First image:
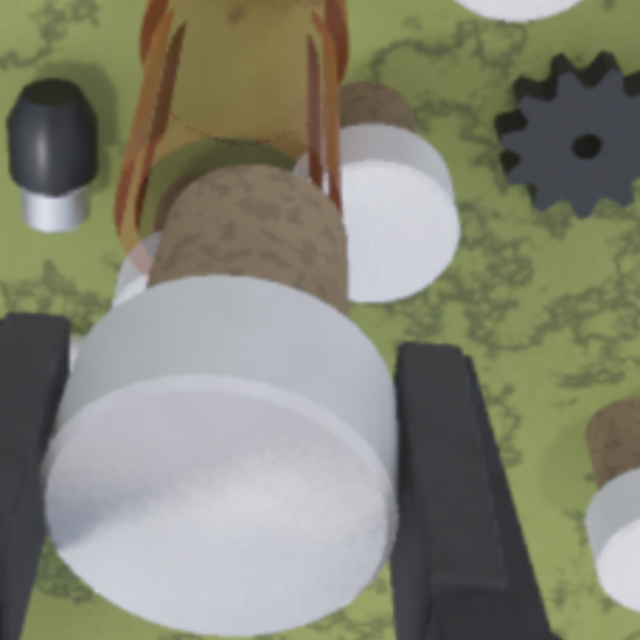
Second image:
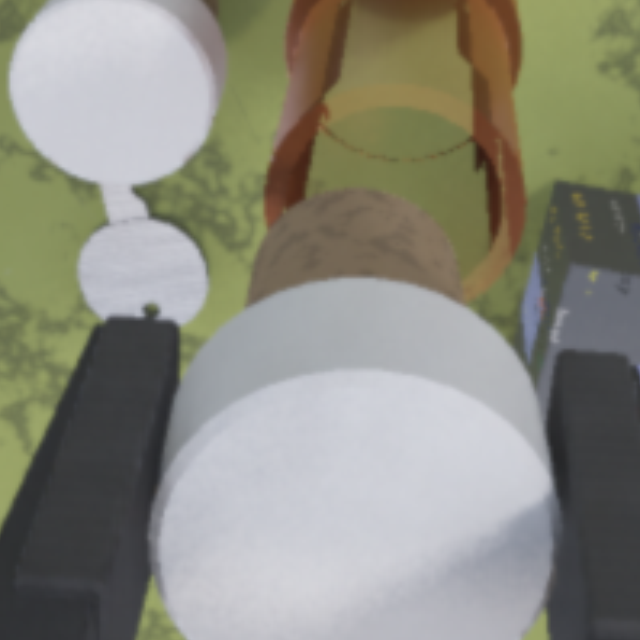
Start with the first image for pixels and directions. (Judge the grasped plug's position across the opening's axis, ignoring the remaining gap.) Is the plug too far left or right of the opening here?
right
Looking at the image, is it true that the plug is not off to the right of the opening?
No
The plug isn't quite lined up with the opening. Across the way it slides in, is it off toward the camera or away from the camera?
toward
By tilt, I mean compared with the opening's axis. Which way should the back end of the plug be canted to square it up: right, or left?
It should be canted right.
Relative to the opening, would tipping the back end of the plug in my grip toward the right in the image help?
Yes
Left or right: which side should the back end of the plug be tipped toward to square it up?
Right
